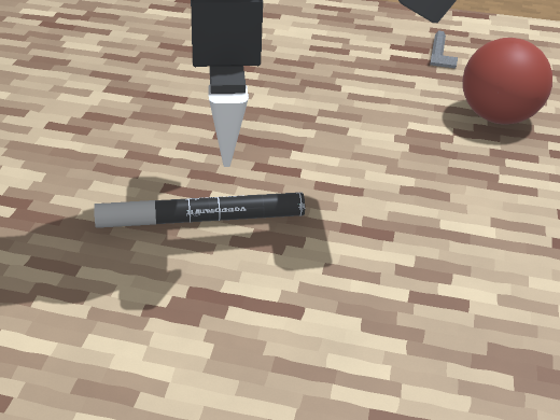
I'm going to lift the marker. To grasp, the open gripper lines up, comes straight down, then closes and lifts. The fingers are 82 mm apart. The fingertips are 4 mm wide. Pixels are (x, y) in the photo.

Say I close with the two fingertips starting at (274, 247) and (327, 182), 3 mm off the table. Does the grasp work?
No
